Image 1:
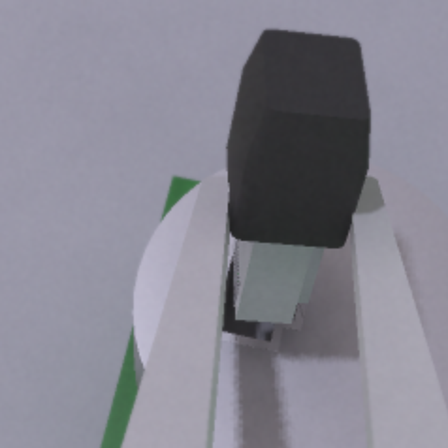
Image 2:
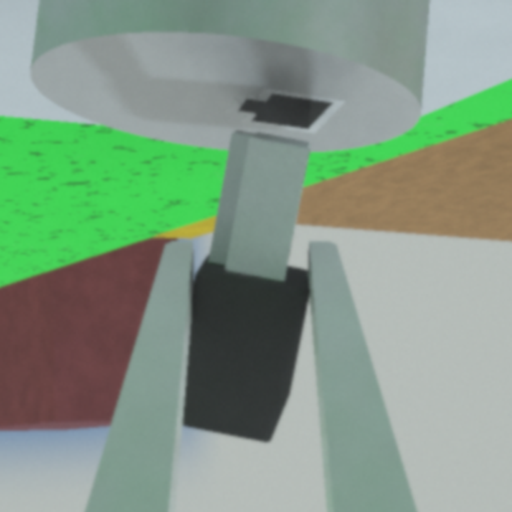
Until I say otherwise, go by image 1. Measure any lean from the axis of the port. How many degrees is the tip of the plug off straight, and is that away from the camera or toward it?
19°, toward the camera
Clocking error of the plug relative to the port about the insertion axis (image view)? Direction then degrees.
CCW 12 deg
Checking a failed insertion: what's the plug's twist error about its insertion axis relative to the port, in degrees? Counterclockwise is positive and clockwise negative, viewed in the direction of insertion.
12°
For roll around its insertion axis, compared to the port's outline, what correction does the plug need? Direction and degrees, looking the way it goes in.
Clockwise 12°
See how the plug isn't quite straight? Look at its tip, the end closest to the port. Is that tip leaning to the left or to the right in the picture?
Left
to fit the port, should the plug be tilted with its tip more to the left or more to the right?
right
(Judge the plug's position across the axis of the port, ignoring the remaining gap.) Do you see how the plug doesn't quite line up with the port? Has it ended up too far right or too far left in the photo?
It's ended up too far right.
